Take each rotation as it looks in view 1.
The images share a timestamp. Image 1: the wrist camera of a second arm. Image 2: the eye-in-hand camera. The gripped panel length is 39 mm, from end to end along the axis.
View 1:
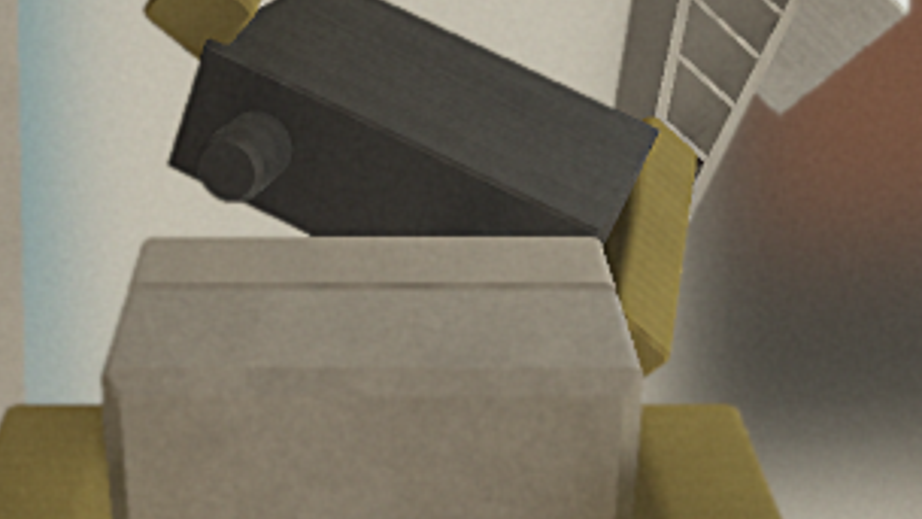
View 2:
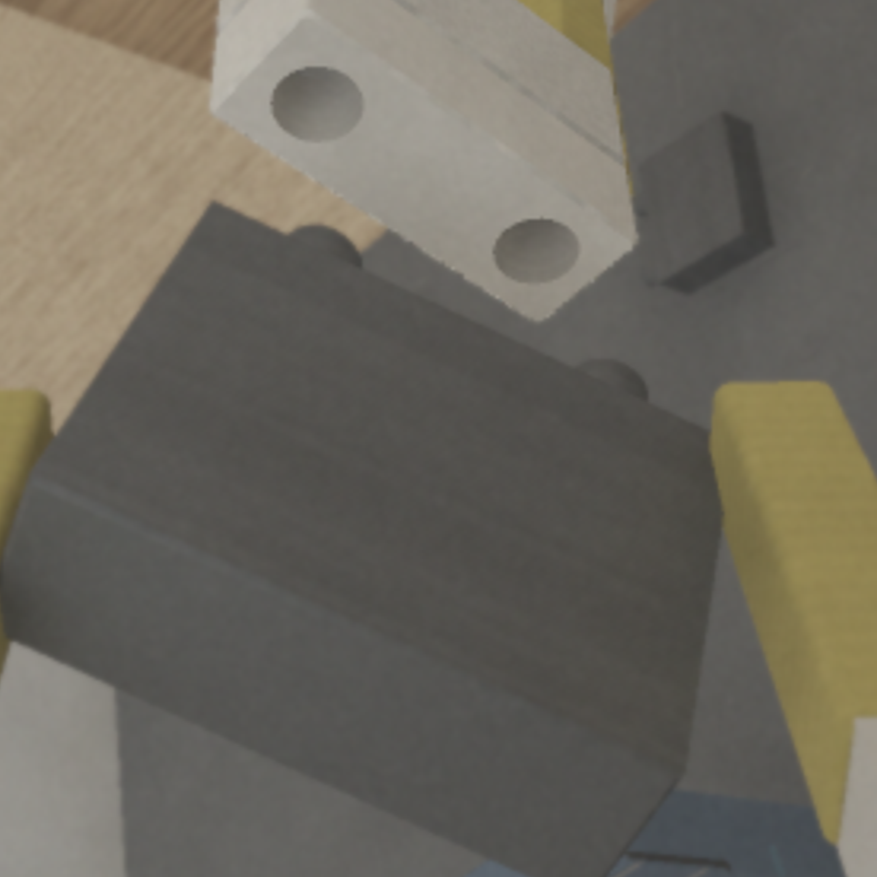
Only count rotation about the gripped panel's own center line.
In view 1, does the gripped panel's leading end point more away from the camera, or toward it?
toward
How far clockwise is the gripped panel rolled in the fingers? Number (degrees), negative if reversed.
-21
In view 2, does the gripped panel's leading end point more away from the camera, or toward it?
away
